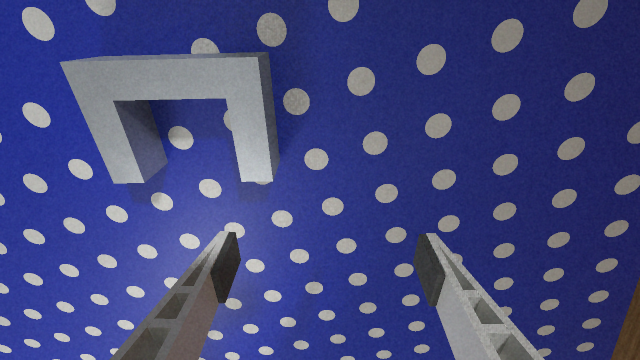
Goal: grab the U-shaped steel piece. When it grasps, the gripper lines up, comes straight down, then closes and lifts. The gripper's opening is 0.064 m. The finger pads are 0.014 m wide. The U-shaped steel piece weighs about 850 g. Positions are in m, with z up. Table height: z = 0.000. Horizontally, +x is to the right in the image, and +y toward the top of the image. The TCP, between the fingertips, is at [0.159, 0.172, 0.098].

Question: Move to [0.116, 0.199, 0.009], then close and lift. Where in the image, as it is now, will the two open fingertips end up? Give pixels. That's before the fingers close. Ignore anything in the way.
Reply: [202, 108] and [308, 108]

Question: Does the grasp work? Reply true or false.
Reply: true

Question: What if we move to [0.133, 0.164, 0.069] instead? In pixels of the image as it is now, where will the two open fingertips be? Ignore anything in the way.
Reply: [201, 216] and [338, 217]

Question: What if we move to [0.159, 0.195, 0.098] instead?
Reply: [228, 193] and [427, 194]

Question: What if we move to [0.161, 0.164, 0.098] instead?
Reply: [247, 263] and [417, 265]

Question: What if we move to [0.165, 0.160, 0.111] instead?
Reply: [251, 300] and [439, 303]
